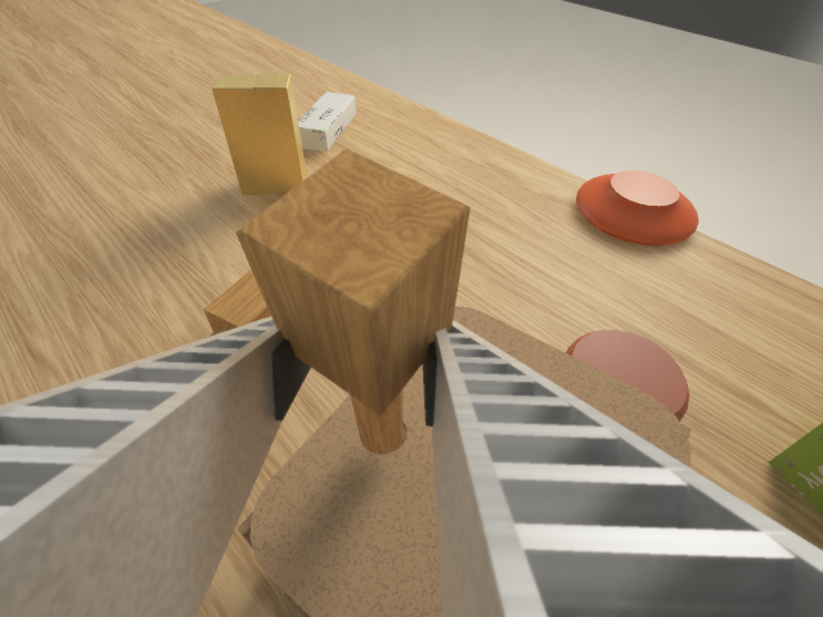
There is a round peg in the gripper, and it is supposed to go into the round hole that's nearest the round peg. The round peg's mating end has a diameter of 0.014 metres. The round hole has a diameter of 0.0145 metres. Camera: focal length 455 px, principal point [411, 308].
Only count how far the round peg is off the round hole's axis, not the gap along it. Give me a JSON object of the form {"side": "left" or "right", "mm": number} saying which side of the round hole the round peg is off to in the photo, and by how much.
{"side": "left", "mm": 1.4}
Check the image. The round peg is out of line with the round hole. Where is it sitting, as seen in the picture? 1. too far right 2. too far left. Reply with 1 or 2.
2
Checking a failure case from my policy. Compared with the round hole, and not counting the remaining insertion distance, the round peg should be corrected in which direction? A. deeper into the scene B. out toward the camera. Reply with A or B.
A
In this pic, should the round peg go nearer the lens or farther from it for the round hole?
Farther
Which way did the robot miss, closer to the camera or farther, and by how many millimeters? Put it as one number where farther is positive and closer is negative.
-4.1 mm
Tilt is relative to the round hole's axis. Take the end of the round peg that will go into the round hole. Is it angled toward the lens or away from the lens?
Away from the lens
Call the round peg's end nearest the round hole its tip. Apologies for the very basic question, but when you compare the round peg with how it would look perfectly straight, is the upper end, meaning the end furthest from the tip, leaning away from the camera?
No
